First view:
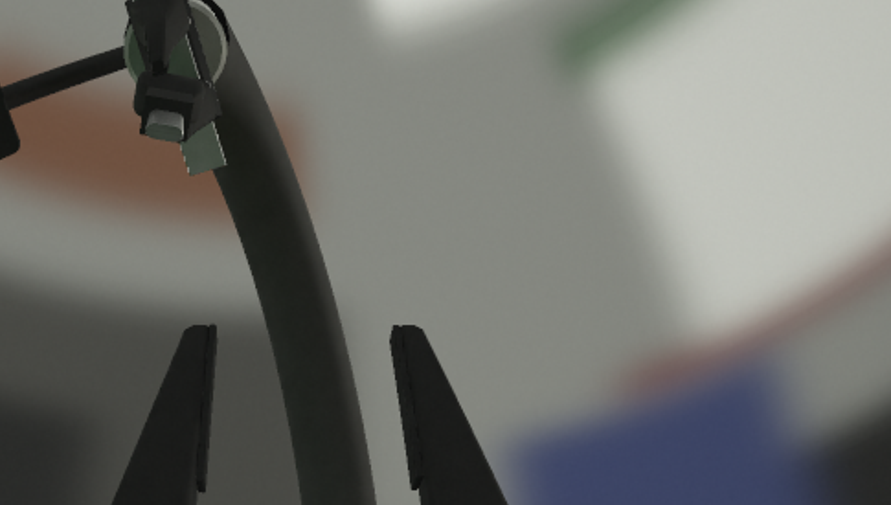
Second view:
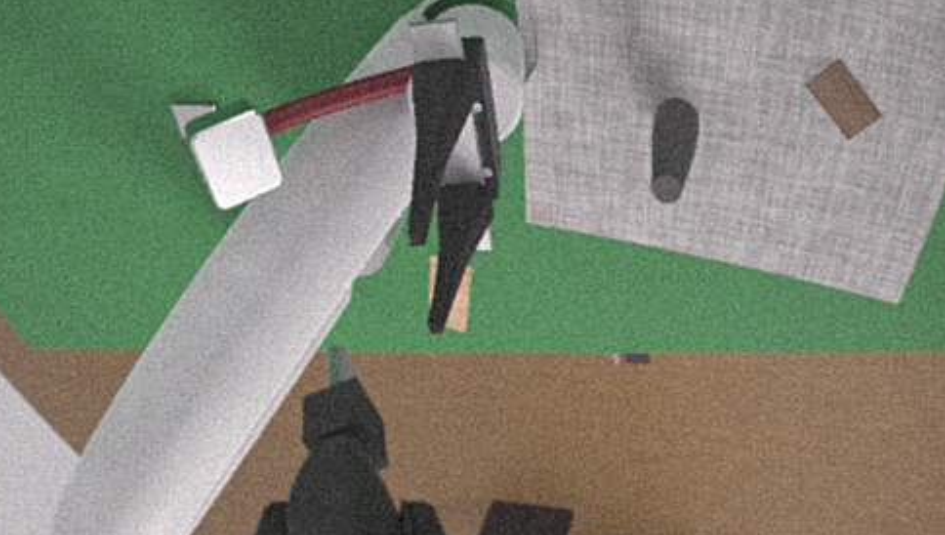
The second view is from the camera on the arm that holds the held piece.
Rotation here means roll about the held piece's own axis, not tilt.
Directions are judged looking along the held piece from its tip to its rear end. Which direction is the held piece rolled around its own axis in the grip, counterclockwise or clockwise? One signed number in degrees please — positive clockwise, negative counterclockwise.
+28
